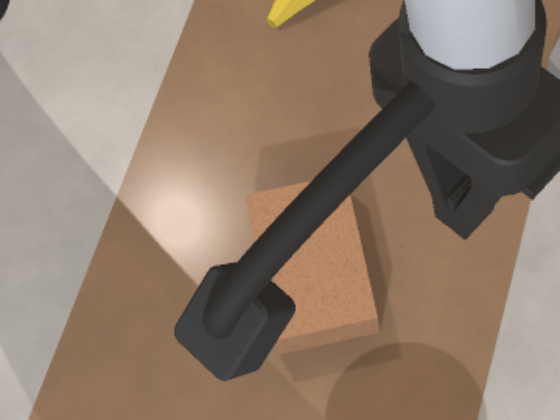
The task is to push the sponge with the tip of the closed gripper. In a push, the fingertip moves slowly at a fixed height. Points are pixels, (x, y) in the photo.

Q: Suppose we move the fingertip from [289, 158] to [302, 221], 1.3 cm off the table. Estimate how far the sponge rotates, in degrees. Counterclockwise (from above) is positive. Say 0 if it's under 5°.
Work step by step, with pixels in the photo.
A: In the photo, it goes mostly down.
The center of mass is at [312, 263].
The push's line passes through the center of mass.
Pushing down, through the center of mass, slides it with almost no turn.
Answer: 0
